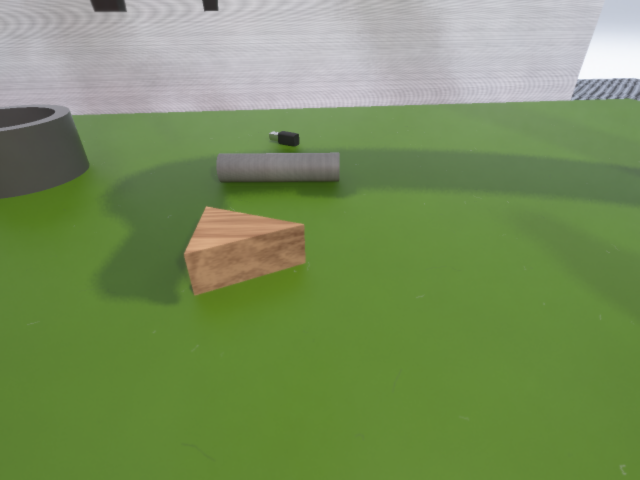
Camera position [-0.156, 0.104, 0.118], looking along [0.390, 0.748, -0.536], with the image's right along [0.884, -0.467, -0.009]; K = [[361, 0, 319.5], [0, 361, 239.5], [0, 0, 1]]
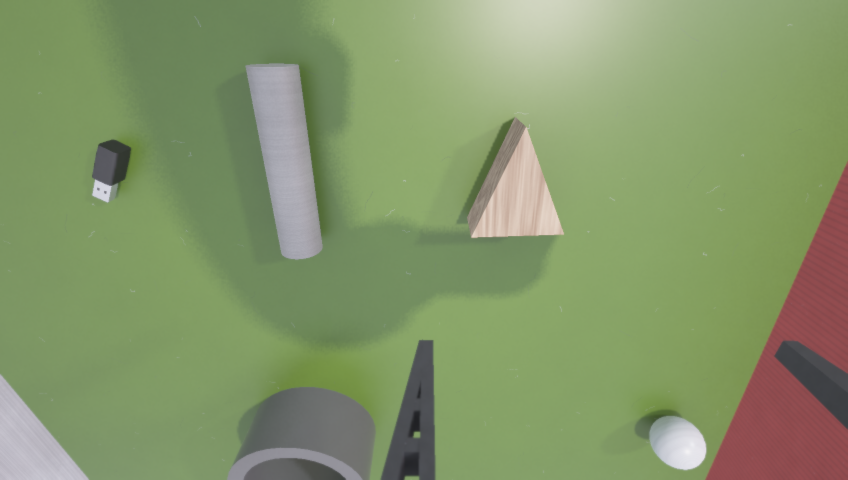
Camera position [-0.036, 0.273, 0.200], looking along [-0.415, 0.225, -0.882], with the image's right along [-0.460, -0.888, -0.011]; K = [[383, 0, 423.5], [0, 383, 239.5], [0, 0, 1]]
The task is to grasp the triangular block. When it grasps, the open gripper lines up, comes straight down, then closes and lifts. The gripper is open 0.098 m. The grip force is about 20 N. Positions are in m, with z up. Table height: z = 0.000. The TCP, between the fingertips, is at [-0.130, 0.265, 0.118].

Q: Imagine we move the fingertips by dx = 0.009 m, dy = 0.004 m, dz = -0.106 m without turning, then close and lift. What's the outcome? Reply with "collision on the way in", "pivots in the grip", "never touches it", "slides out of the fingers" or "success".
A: success

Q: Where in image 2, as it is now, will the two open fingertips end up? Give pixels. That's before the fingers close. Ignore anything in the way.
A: [416, 193] and [604, 193]

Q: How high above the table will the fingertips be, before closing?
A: 0.012 m

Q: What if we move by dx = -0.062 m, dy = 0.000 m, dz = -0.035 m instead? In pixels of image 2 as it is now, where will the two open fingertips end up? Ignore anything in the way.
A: [496, 385] and [724, 386]

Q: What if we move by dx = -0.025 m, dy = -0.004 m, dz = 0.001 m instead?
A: [480, 397] and [800, 399]

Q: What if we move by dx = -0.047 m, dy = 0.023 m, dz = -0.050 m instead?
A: [433, 355] and [644, 355]

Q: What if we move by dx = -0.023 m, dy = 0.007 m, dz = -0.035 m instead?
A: [443, 329] and [691, 329]
